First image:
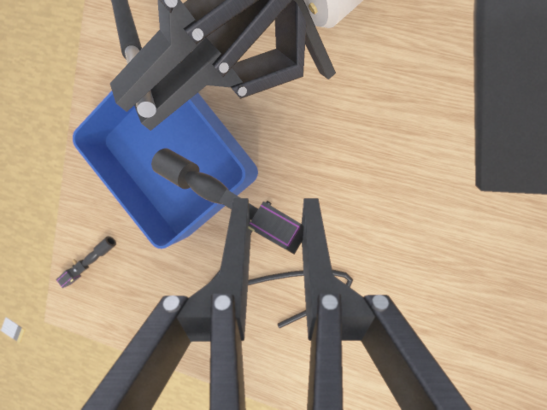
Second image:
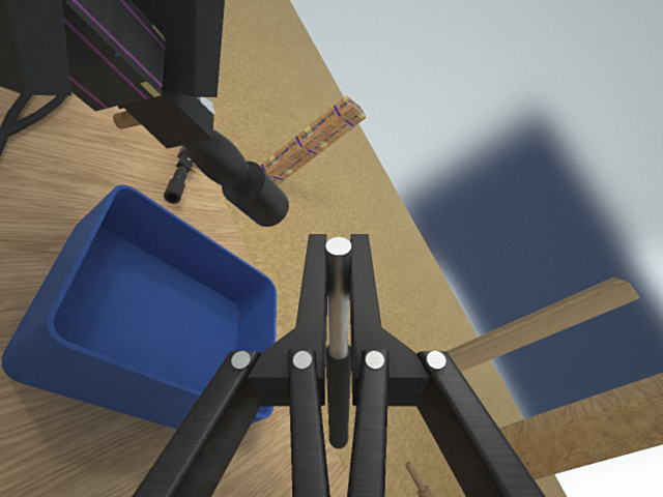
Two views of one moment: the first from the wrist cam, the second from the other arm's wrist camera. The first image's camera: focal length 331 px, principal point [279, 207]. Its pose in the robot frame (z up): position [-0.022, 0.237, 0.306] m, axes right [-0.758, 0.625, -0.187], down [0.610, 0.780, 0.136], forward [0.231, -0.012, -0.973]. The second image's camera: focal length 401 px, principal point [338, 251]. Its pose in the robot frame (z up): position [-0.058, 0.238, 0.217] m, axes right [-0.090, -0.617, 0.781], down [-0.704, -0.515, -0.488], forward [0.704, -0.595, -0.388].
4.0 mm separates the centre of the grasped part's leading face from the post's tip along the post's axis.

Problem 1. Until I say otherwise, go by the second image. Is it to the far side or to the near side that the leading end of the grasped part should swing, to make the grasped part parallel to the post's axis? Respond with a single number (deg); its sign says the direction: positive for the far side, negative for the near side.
-26

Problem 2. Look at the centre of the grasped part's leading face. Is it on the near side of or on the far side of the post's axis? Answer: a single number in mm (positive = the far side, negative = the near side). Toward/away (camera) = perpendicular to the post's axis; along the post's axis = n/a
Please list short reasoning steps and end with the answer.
The second image: leading end at [270, 208], post at [338, 245]
The first image: leading end at [162, 160], post at [146, 109]
Let g be the gap along the axis, d the offset away from the second image's camera, and s the offset to the right in the second image
s ≈ -20.4 mm
In the second image it looks 12.2 mm out along the axis: 0.72 g + 0.69 d + 0.08 s = 12.2
In the first image it looks 1.4 mm across the axis (right is positive): -0.76 d - 0.66 s = 1.4
Solving: g = 4.0 mm, d = 15.9 mm
So: +15.9
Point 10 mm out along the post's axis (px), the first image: [149, 122]
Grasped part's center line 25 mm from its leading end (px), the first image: [198, 181]
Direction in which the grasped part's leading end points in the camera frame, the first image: [-0.80, -0.44, 0.41]
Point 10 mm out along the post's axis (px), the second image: [338, 221]
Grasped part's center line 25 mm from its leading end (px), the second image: [232, 171]
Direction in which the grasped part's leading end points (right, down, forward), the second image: [0.24, 0.28, 0.93]
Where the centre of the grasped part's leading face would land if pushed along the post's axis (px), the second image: [271, 217]
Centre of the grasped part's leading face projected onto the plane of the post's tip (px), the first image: [161, 155]

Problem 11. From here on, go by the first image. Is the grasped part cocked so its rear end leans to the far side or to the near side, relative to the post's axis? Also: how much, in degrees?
3 degrees to the near side

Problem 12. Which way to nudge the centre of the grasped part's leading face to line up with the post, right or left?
Left

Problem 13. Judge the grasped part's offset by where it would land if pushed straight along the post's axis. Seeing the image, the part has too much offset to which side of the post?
The right
